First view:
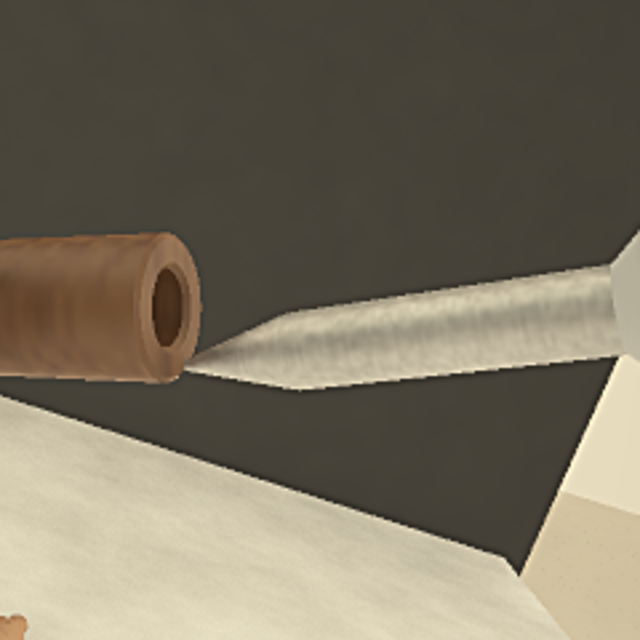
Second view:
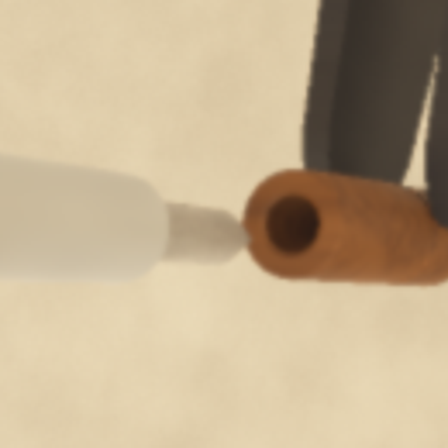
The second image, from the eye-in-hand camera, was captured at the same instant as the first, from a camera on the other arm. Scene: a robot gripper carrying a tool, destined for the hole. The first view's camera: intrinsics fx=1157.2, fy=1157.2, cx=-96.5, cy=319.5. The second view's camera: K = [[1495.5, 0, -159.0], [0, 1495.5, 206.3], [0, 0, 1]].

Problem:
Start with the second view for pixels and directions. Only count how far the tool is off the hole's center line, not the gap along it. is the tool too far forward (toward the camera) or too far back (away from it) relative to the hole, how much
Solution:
too far back, 4.6 mm

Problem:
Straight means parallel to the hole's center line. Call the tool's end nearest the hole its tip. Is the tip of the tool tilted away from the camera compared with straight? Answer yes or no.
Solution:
yes

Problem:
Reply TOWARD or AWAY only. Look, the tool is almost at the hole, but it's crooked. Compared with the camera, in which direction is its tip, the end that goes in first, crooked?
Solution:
AWAY

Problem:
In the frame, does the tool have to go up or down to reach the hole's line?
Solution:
It has to go up in the frame.

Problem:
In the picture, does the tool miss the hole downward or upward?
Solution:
It misses downward in the picture.
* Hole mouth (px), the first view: (172, 307)
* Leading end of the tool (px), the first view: (186, 365)
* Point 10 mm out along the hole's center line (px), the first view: (301, 308)
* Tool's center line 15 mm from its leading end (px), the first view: (382, 339)
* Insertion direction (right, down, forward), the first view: [-0.79, -0.01, 0.61]
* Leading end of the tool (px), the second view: (247, 239)
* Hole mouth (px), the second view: (290, 224)
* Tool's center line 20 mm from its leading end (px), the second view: (170, 232)
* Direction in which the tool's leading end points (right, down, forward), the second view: [0.58, 0.05, 0.81]
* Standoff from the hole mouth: 0.2 mm
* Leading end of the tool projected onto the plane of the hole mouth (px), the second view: (247, 239)
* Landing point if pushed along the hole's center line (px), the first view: (184, 365)

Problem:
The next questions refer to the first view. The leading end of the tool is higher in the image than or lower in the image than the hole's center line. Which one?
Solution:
Lower

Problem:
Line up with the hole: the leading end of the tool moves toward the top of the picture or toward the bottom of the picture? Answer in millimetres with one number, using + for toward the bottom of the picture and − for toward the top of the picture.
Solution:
-4.4
